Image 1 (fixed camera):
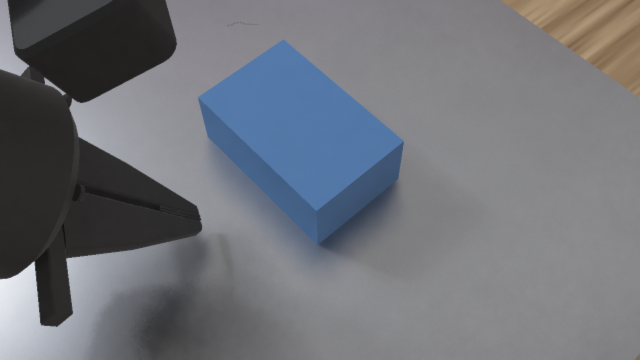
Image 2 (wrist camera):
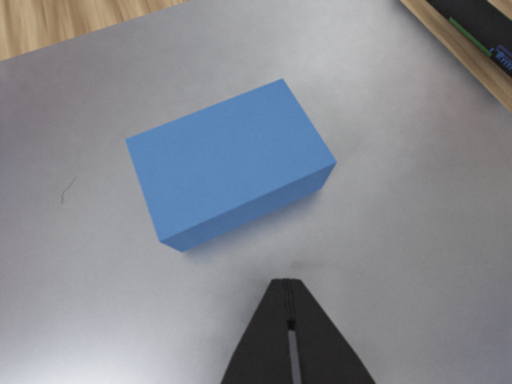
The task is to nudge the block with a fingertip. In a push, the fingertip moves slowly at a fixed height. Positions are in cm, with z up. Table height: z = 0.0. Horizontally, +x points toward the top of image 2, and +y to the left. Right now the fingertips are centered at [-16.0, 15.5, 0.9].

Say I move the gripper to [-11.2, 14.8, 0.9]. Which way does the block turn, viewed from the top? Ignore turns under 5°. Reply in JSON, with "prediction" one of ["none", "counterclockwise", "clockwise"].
{"prediction": "counterclockwise"}
